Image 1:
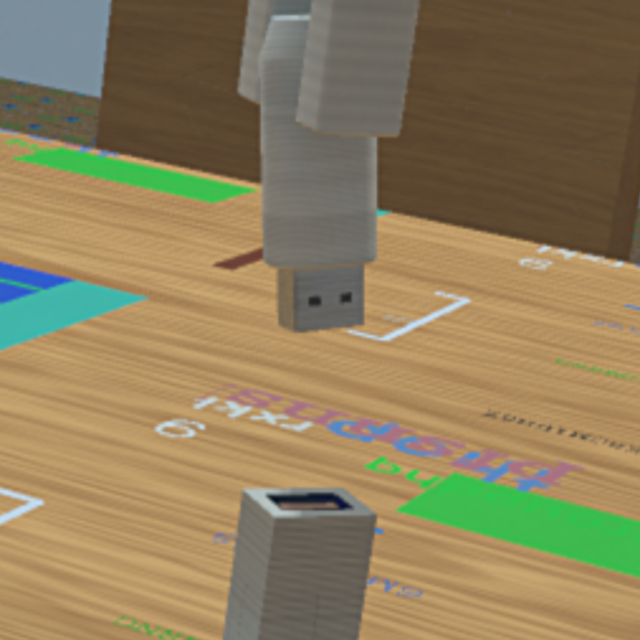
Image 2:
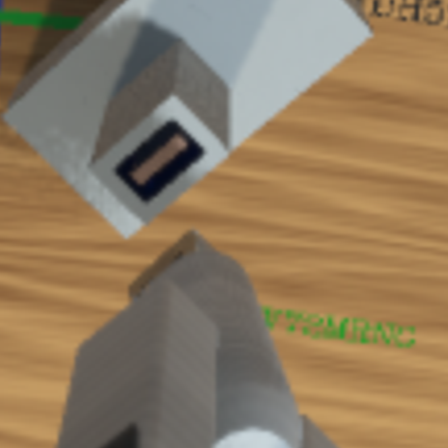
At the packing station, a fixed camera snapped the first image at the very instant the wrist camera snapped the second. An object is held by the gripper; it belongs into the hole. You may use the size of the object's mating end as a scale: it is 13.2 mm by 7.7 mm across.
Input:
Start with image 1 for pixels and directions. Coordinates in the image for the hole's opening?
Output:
(309, 501)
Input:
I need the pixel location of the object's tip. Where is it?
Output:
(321, 325)
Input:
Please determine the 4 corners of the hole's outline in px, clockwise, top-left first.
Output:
(262, 494), (335, 492), (356, 509), (282, 511)
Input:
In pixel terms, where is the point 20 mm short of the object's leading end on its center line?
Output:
(319, 208)
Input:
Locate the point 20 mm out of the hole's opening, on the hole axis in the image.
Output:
(325, 390)
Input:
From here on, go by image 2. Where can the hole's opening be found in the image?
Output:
(159, 161)
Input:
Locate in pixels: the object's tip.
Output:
(176, 273)
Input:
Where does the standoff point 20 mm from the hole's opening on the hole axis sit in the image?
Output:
(152, 209)
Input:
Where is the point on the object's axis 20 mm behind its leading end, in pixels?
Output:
(194, 341)
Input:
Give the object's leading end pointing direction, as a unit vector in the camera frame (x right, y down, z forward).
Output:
[-0.14, -0.53, 0.84]
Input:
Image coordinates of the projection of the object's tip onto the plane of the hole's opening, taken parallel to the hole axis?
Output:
(183, 195)
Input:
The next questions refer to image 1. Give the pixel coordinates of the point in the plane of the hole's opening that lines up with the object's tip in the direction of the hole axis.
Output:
(298, 487)
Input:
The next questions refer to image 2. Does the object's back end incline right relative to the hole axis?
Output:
Yes
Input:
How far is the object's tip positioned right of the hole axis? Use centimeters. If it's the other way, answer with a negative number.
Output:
0.47
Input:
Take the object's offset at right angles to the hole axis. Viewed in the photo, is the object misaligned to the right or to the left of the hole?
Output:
Right
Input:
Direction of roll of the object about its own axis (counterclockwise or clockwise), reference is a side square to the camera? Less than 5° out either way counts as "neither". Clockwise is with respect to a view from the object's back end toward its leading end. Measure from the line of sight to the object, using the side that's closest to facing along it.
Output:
Counterclockwise
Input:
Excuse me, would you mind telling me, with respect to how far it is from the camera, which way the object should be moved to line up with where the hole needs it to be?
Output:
Nearer the camera
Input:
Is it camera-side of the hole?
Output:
No.
